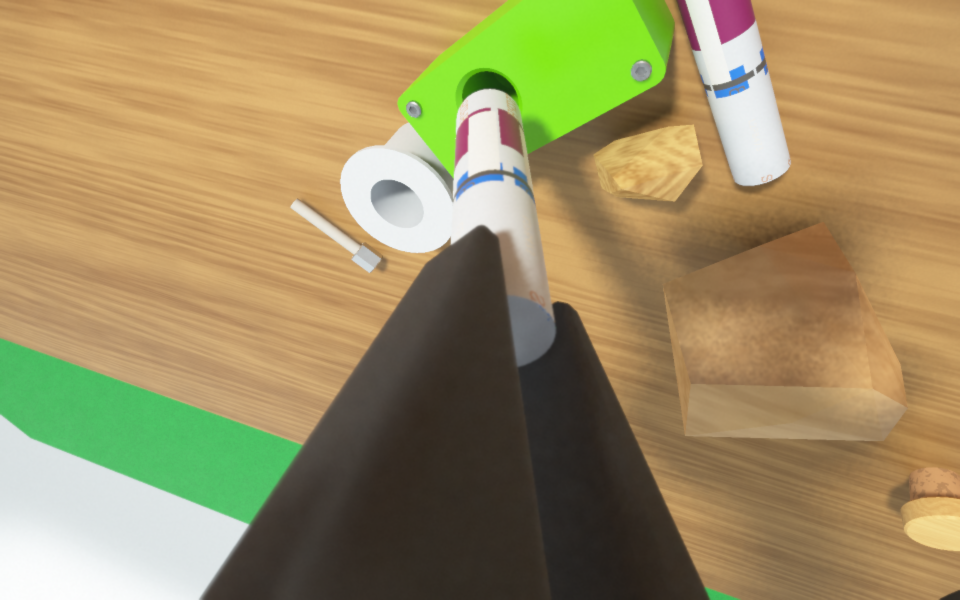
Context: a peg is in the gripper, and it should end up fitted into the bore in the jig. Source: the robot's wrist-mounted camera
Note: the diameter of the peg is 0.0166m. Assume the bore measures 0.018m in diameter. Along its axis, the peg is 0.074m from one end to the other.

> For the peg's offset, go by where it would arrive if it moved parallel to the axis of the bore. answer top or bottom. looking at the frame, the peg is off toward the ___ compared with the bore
top
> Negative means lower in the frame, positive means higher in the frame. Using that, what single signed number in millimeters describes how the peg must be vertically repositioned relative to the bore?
-8 mm
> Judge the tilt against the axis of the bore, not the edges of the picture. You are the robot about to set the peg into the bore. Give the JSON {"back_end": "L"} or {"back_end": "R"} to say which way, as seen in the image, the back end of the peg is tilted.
{"back_end": "R"}
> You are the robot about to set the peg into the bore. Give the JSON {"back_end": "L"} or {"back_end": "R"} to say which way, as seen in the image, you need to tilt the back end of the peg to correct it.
{"back_end": "L"}
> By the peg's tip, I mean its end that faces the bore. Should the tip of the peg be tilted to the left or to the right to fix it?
The tip should be tilted to the right.
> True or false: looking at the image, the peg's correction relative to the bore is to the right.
False
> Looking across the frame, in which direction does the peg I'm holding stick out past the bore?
To the right.
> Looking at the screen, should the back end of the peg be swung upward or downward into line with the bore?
downward
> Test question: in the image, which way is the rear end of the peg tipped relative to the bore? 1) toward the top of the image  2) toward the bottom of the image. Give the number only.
1
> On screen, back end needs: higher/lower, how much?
Lower, 4°
